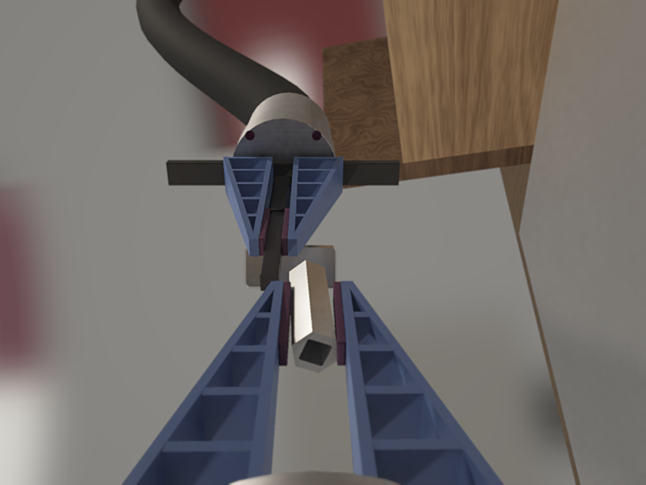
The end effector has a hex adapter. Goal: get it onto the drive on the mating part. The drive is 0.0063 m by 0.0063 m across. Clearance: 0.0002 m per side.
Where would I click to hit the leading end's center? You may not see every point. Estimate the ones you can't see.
[308, 277]

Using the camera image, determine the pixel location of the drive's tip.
[269, 282]

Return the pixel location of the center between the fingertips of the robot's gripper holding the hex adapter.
[312, 291]

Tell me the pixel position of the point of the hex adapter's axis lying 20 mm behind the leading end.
[311, 311]

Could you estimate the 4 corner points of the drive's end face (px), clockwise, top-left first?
[259, 274], [278, 274], [279, 290], [260, 291]

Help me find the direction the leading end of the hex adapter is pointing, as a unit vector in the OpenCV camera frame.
[-0.07, -0.43, 0.90]

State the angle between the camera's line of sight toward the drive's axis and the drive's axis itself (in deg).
30 degrees

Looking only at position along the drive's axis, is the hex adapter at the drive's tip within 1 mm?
no

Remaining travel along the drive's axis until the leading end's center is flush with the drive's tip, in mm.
10.7 mm

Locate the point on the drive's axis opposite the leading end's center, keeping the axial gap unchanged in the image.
[267, 299]

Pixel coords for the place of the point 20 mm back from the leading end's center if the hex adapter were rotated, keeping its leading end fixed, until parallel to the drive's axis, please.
[308, 311]

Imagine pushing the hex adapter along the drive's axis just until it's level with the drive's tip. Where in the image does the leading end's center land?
[308, 262]

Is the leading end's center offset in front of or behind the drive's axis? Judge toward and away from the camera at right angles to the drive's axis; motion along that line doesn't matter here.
in front

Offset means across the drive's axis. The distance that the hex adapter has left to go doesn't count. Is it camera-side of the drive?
Yes.

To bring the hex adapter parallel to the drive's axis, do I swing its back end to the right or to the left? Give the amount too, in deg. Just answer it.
left, 3 degrees

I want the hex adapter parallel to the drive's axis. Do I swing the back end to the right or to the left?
left

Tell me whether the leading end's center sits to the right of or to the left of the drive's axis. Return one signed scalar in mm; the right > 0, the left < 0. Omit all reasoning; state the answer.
12.6

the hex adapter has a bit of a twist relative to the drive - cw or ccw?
cw
